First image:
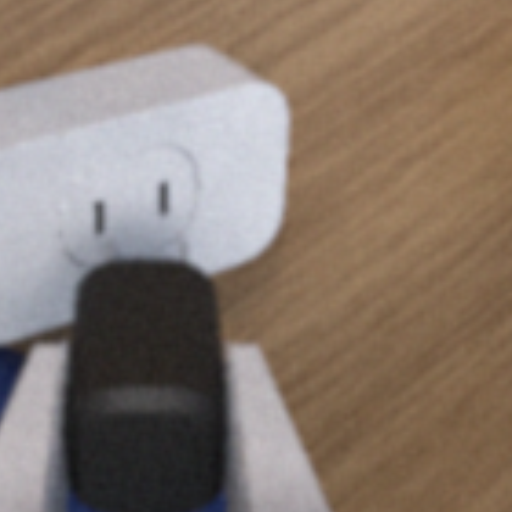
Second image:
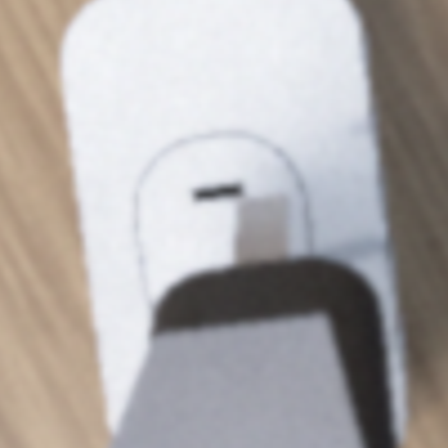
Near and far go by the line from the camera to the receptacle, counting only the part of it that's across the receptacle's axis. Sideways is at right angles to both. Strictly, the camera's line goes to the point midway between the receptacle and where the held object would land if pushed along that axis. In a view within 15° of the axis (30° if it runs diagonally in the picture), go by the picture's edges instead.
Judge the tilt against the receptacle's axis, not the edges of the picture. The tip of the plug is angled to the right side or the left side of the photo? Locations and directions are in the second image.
It is angled to the left side.
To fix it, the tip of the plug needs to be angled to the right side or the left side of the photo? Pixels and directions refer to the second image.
It needs to be angled to the right side.
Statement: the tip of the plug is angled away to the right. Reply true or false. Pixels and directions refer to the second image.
false
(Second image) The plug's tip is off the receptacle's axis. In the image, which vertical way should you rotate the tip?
Down
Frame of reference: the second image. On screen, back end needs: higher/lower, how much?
Higher, 29.3°
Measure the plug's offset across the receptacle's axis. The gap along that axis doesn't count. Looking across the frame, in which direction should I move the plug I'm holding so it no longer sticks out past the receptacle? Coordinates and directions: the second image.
To the left.
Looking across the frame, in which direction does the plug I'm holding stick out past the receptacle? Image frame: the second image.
To the right.
